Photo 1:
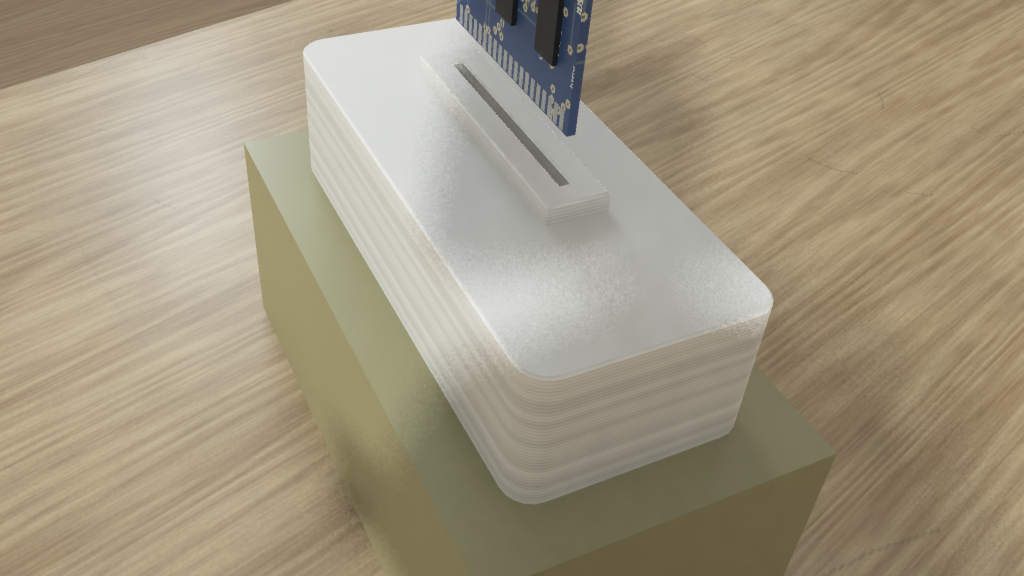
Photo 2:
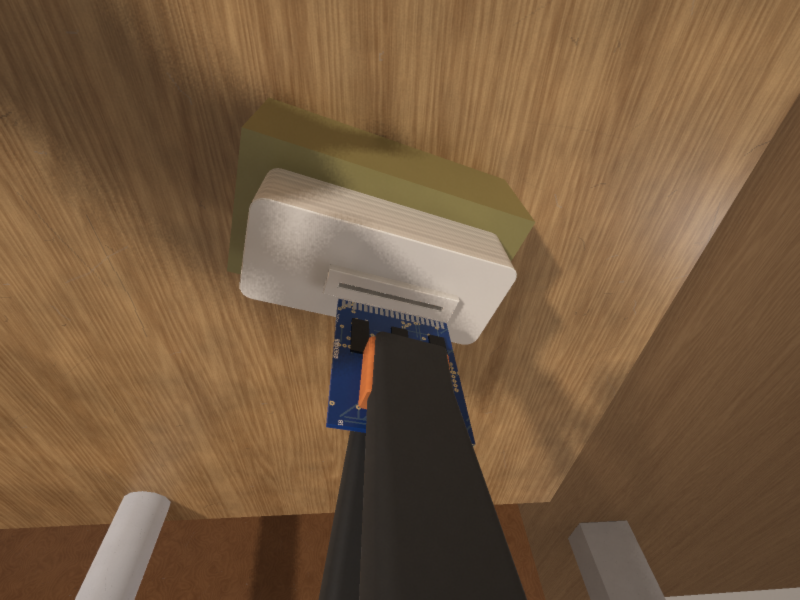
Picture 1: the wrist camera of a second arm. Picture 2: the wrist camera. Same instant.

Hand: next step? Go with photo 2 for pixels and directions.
It's lined up and straight, so push it straight in.
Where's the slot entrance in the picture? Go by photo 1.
[507, 118]
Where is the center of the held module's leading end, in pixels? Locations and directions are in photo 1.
[510, 73]
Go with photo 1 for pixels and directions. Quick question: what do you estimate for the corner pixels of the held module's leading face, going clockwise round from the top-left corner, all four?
[456, 20], [464, 19], [574, 135], [565, 137]
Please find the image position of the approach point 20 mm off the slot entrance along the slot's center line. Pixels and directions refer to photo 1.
[515, 12]
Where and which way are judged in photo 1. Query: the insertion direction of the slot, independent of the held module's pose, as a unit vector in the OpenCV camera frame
[-0.07, 0.75, 0.65]
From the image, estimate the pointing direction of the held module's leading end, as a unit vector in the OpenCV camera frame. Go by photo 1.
[-0.07, 0.75, 0.65]
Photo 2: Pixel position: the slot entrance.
[392, 297]
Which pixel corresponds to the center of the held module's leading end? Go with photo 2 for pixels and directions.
[393, 312]
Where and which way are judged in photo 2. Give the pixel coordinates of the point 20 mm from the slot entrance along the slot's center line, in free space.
[395, 333]
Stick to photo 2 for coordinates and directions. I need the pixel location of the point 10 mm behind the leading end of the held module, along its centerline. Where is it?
[395, 331]
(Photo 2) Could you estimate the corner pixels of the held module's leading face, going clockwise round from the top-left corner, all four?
[339, 298], [445, 322], [444, 325], [338, 301]
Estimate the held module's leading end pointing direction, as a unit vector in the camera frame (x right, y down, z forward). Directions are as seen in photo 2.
[-0.07, -0.62, 0.78]
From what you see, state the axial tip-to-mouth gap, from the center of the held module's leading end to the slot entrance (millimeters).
9
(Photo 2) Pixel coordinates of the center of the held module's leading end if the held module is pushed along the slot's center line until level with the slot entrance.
[392, 297]
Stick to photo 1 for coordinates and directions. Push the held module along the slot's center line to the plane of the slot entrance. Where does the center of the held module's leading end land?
[507, 118]
